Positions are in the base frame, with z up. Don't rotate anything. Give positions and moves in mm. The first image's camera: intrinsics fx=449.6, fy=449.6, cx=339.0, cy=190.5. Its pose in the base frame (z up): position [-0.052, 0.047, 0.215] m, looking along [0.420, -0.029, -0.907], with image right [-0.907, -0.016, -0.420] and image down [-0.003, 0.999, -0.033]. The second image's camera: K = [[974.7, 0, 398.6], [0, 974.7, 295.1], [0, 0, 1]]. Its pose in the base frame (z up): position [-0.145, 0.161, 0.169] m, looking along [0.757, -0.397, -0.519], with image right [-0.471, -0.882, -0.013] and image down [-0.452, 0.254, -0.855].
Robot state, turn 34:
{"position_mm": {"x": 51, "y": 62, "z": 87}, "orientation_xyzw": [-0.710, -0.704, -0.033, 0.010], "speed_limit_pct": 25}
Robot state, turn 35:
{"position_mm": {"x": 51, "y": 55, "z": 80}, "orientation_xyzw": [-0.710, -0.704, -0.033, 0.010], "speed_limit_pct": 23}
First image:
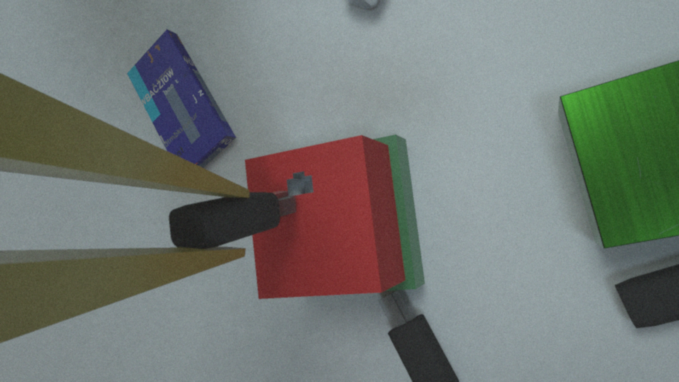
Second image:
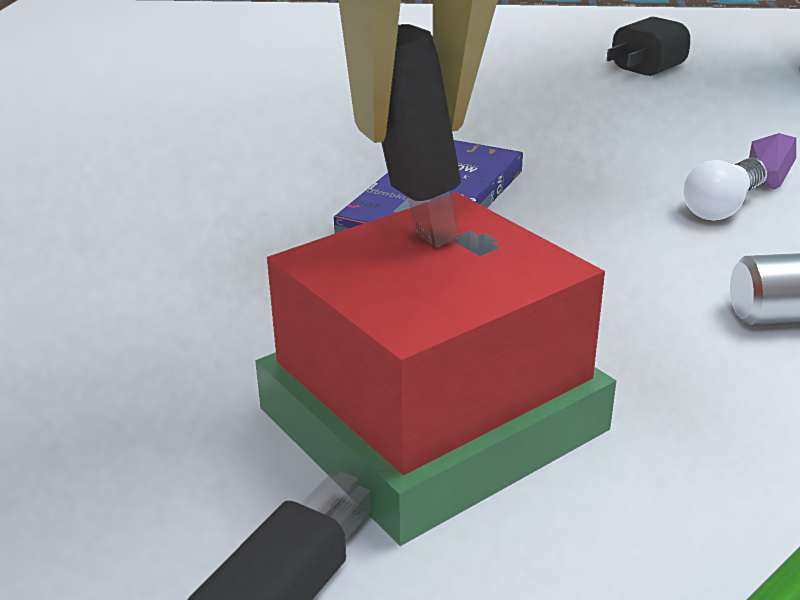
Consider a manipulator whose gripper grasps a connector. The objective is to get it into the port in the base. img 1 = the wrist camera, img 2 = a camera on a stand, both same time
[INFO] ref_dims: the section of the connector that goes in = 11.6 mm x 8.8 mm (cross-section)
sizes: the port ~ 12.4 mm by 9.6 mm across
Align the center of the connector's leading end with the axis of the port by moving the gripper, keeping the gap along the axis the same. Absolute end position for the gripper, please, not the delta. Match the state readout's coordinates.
{"x": 45, "y": 47, "z": 80}
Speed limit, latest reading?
23%
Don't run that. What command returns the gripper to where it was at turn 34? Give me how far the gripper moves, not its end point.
{"x": 0, "y": 7, "z": 7}
